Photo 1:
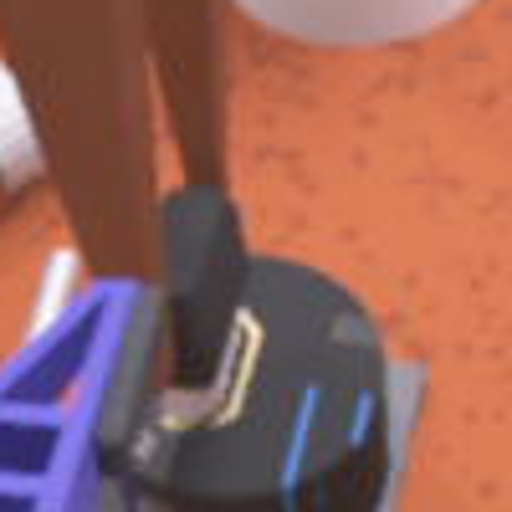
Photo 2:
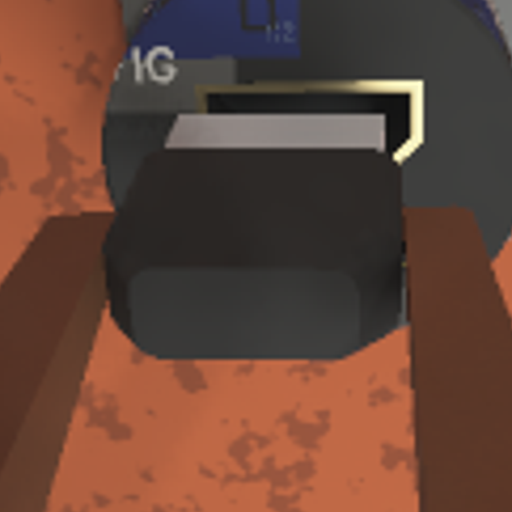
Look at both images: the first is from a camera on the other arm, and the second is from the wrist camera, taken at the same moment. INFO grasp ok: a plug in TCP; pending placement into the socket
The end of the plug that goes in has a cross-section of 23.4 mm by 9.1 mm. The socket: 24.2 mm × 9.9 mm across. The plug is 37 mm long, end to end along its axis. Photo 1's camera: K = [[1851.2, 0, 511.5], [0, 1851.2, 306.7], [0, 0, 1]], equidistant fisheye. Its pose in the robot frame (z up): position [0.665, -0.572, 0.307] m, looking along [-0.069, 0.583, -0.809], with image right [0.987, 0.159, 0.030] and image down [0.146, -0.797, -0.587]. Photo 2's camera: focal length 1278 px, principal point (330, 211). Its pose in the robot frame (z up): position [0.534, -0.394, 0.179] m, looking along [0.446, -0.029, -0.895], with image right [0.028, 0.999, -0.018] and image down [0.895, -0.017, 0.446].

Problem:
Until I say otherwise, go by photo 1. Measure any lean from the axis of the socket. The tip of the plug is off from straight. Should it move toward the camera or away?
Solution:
toward
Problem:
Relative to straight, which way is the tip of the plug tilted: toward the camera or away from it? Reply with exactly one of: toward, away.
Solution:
away
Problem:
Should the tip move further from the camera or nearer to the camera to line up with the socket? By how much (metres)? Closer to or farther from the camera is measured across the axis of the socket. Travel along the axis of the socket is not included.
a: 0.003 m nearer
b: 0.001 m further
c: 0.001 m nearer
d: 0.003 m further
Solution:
d
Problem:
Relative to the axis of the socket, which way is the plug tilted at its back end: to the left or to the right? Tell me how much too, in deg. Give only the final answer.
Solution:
Left, 1°
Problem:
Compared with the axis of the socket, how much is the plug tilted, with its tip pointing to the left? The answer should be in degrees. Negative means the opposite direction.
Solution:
-1
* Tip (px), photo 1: (207, 364)
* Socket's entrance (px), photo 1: (214, 367)
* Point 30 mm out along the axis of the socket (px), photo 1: (196, 264)
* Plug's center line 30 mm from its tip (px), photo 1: (185, 265)
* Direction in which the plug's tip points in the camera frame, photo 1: [-0.02, 0.55, 0.83]
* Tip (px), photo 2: (283, 149)
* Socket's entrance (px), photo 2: (310, 130)
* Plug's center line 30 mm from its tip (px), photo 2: (253, 276)
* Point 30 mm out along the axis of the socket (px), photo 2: (300, 250)
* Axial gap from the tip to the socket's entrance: 0.005 m
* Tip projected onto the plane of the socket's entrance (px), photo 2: (285, 131)
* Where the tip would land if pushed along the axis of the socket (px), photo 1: (210, 381)
